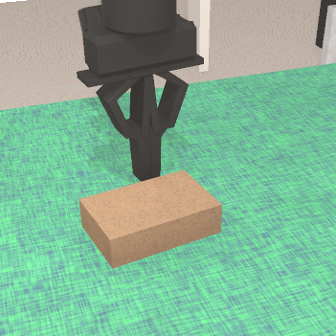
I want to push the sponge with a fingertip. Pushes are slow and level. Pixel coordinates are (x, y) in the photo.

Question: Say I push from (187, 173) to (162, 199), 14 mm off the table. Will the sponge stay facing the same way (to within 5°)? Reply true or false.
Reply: false
